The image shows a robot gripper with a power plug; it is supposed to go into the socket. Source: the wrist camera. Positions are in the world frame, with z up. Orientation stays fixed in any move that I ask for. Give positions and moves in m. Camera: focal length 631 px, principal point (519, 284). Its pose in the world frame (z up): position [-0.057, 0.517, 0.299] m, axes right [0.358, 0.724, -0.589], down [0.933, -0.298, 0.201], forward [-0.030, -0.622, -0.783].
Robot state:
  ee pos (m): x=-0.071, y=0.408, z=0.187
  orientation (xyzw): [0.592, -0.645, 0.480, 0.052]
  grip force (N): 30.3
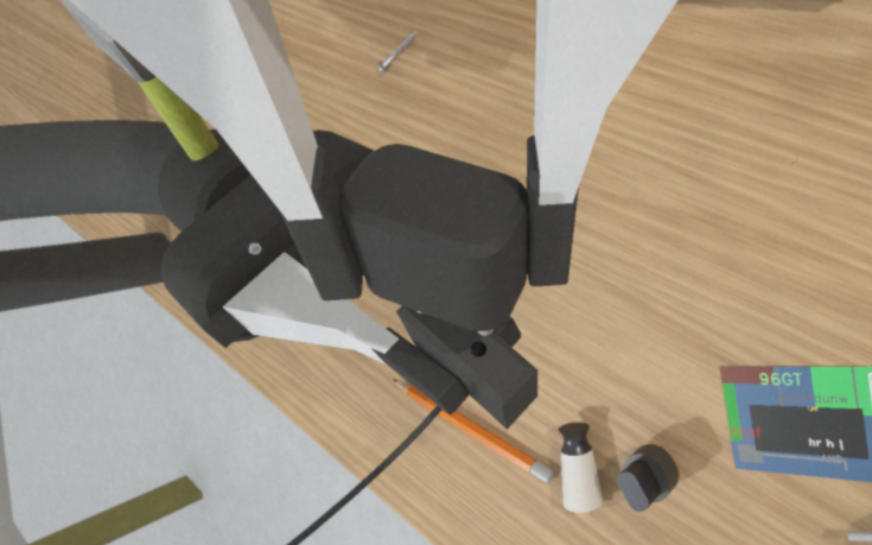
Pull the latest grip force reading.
30.3 N
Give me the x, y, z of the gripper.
x=-0.071, y=0.408, z=0.187
